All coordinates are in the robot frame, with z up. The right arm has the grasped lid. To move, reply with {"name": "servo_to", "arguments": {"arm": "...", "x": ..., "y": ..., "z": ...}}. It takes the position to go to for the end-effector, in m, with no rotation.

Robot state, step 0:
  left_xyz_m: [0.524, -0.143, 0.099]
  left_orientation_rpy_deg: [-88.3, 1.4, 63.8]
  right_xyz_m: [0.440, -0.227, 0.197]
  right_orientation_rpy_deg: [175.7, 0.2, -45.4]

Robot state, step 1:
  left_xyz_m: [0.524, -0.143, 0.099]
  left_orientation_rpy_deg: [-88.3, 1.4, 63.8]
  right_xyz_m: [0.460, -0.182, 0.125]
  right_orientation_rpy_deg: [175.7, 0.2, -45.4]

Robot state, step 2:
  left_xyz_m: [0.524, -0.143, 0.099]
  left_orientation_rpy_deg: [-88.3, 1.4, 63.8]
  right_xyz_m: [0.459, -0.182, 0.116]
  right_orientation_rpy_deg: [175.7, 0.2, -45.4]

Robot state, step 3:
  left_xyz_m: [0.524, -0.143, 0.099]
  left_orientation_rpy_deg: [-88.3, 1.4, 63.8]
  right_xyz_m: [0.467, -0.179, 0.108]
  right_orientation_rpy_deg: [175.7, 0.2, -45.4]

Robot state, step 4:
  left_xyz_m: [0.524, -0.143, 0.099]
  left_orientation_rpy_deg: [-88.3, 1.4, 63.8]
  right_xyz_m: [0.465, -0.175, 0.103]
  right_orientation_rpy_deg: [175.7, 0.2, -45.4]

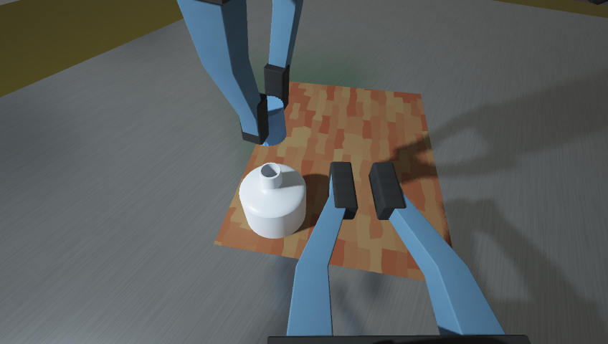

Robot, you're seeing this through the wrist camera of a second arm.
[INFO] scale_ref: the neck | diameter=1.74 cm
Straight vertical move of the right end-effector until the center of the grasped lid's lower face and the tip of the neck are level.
{"name": "servo_to", "arguments": {"arm": "right", "x": 0.465, "y": -0.175, "z": 0.067}}
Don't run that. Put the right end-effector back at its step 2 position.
{"name": "servo_to", "arguments": {"arm": "right", "x": 0.459, "y": -0.182, "z": 0.116}}
